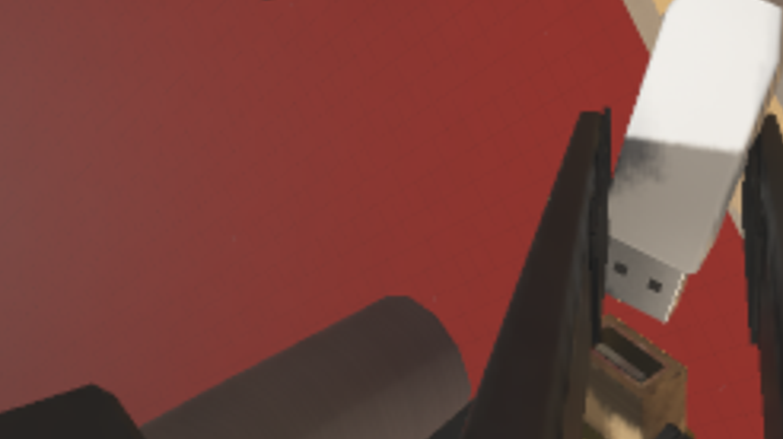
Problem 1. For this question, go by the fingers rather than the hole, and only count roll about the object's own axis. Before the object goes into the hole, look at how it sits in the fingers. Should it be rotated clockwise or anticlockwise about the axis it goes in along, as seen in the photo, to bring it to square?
It should be rotated anticlockwise.
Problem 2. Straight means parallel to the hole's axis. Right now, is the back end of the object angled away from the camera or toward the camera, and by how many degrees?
Toward the camera, 6 degrees
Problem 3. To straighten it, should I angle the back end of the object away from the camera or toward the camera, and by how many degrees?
Away from the camera, 6 degrees
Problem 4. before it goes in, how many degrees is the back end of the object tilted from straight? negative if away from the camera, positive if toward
+6°
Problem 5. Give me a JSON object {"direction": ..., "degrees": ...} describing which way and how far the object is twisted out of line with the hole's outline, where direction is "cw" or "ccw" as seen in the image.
{"direction": "ccw", "degrees": 25}
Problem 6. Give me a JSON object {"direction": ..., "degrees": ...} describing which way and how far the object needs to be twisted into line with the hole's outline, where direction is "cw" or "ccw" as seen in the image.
{"direction": "cw", "degrees": 25}
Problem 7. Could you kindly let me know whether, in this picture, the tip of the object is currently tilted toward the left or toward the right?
The tip is tilted toward the left.
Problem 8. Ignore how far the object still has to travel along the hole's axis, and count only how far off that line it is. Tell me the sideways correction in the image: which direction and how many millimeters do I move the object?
Left, 1.4 mm
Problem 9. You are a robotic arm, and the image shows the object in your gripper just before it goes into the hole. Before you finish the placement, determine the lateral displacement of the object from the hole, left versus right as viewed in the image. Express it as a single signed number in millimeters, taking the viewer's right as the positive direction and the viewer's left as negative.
+1.4 mm
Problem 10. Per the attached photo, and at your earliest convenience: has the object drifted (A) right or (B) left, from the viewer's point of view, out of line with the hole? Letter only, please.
A
